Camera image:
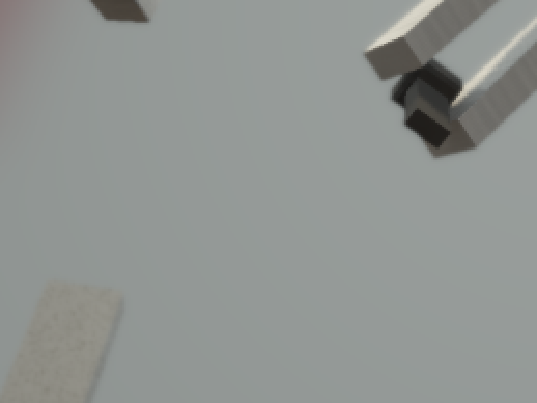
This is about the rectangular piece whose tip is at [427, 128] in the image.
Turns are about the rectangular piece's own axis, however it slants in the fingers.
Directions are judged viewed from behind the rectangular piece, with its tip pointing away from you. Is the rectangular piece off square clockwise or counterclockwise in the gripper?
clockwise
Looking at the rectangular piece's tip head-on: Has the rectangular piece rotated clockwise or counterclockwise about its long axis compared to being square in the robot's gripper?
counterclockwise
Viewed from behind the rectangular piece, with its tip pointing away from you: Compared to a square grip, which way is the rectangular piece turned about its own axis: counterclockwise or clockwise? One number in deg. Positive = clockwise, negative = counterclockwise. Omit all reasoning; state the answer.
20
